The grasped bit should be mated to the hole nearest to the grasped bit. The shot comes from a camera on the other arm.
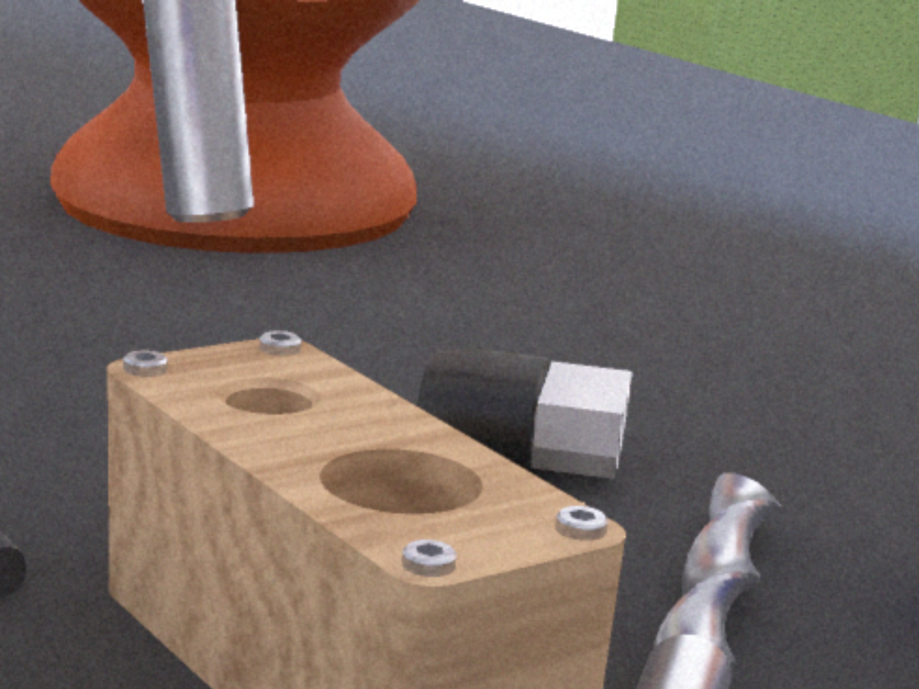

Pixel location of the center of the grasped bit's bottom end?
(210, 217)
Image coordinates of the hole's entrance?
(269, 395)
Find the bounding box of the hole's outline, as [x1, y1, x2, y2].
[225, 380, 312, 411]
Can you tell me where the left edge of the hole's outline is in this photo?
(225, 393)
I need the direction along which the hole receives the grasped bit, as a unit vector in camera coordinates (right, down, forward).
[-0.06, 0.87, 0.49]
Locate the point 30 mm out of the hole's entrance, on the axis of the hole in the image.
(277, 186)
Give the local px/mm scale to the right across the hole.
6.9
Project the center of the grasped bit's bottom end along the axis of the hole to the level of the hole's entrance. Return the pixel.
(207, 379)
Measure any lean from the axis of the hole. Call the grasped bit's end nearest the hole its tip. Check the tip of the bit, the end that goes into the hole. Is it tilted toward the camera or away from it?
Toward the camera
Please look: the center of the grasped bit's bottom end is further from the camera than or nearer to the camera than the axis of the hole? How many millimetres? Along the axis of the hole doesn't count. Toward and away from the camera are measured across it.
5 mm further
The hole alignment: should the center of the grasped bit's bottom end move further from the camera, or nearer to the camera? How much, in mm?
5 mm nearer
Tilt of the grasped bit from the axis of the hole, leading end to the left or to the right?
right
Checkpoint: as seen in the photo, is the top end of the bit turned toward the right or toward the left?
left
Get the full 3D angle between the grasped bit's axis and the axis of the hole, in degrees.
10
